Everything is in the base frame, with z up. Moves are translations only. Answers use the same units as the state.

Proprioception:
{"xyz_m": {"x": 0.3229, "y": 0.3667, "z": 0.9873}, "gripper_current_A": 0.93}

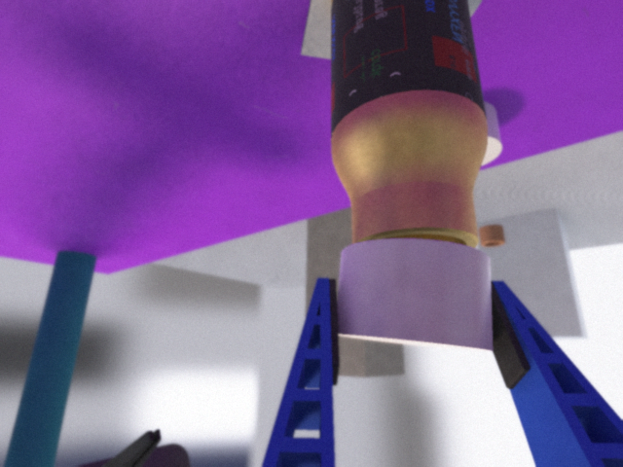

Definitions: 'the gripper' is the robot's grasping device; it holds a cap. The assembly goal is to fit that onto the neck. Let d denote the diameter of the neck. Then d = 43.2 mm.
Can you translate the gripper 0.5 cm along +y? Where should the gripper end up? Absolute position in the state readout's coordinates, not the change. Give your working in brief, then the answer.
Now at {"x": 0.3229, "y": 0.3667, "z": 0.9873}
Move by {"x": 0.0000, "y": 0.0050, "z": 0.0000}
x: 0.3229 + 0.0000 = 0.3229
y: 0.3667 + 0.0050 = 0.3717
z: 0.9873 + 0.0000 = 0.9873
Answer: {"x": 0.3229, "y": 0.3717, "z": 0.9873}
